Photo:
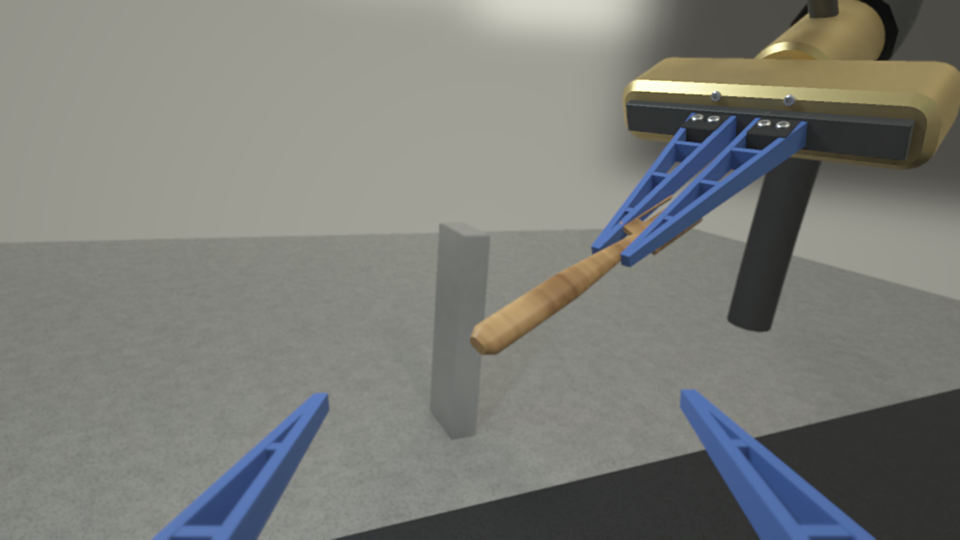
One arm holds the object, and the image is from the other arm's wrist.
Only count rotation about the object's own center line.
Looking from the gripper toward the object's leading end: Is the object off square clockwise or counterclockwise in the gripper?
Counterclockwise
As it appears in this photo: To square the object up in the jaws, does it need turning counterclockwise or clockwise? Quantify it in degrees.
27 degrees counterclockwise
